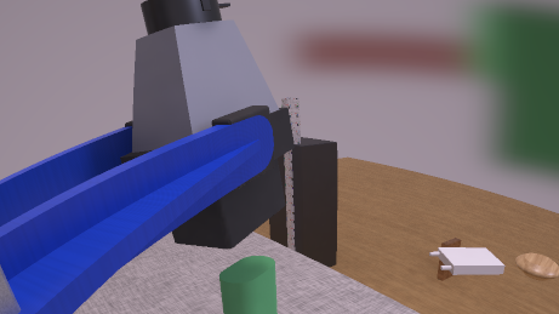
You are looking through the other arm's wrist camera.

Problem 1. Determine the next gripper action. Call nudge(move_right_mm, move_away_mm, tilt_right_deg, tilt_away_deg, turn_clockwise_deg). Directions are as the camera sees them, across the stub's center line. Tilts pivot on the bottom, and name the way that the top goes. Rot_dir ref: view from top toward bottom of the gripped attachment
nudge(4.3, 3.9, 7, 4, 0)
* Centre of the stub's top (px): (247, 268)
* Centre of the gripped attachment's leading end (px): (232, 222)
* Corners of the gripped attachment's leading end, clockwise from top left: (173, 243), (232, 202), (287, 204), (231, 250)
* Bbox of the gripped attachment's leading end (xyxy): [173, 202, 287, 250]
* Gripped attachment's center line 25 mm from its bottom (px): (215, 154)
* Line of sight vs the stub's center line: 66°
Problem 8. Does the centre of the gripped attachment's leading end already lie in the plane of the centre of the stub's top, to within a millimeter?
No
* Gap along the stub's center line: 20 mm
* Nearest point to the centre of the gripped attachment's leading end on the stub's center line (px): (243, 218)
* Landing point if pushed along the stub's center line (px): (236, 273)
